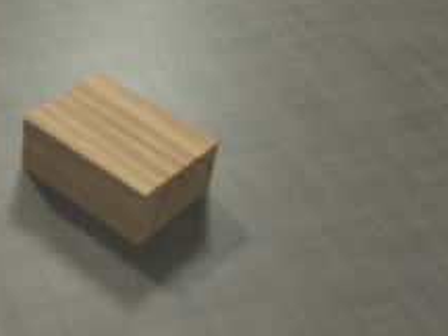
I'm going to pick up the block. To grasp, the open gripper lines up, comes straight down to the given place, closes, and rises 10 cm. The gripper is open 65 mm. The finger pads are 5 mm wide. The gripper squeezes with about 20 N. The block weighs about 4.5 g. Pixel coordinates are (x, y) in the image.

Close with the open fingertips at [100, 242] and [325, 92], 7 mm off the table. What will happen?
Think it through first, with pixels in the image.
Way in: clear.
The fingers overlap it by 5 mm from their tips.
They meet a corner or a slope.
That's too steep for friction to hold.
Answer: It slips out as the fingers close.
